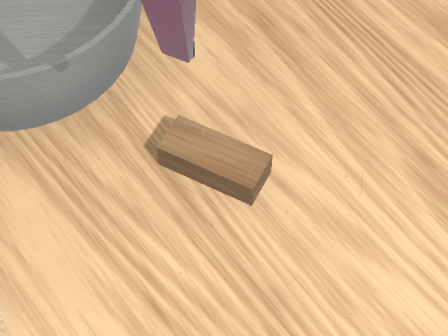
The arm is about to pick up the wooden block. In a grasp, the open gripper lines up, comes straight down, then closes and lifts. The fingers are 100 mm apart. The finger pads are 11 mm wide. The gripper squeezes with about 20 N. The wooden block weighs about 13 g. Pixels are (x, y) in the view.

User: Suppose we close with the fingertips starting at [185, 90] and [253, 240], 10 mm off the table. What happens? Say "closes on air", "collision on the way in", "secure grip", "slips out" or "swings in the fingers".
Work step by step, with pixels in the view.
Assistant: Way in: clear.
The fingers overlap it by 7 mm from their tips.
Width at the pads: 38 mm
Once gripped, the pads press on it about 5° from head-on.
Weight: about 13 g
Center of mass: [214, 159], 1 mm horizontally from the middle of where it's gripped
The pads can hold that.
Answer: secure grip
